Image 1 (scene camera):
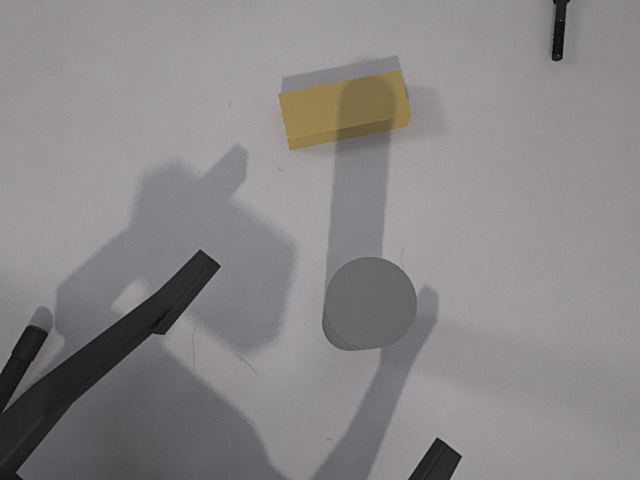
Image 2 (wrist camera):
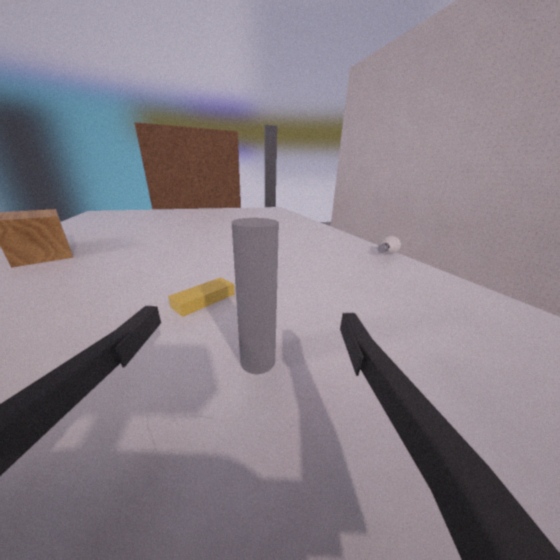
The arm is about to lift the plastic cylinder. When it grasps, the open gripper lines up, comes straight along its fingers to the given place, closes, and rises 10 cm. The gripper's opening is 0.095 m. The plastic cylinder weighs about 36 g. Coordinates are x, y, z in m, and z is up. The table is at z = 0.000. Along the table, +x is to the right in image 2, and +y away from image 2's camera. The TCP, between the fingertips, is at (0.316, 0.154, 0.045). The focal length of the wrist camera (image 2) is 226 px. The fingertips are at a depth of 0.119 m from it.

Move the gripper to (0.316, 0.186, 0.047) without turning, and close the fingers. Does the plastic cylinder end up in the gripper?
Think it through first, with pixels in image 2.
Open fingertips: (183, 284) and (330, 289)
Their height above the table: 0.047 m
Way in: clear.
The fingers overlap it by 0.028 m from their tips.
Width at the pads: 0.023 m
Once gripped, the pads press on it head-on.
Weight: about 36 g
Center of mass: (256, 301)
The pads can hold that.
Answer: Yes.

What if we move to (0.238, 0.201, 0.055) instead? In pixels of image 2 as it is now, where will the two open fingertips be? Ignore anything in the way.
(76, 261) and (213, 265)

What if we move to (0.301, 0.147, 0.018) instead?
(136, 362) and (310, 368)

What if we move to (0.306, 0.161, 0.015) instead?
(158, 348) and (314, 353)

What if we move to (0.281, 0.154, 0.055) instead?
(86, 296) and (274, 302)

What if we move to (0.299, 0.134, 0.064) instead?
(87, 300) and (319, 308)

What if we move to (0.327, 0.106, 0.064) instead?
(107, 353) and (428, 364)

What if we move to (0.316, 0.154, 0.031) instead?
(164, 335) and (337, 341)

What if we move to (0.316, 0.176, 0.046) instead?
(176, 292) and (332, 297)
